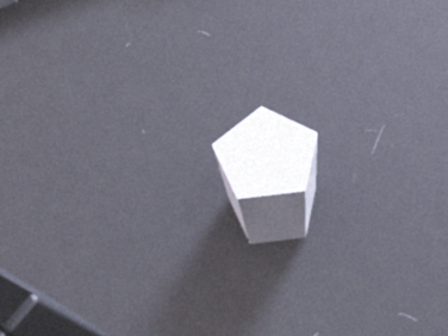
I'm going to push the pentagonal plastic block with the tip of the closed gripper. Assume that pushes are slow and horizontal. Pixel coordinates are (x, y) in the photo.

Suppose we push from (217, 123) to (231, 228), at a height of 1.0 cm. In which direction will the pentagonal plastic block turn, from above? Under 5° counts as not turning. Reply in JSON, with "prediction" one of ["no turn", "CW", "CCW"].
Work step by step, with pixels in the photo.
In the photo, it goes mostly down.
The center of mass is at (270, 182). Projected to the push's height, it's at (272, 195).
The push's line passes left of the center of mass.
Pushing down, left of the center of mass, turns it counterclockwise.
Answer: {"prediction": "CCW"}
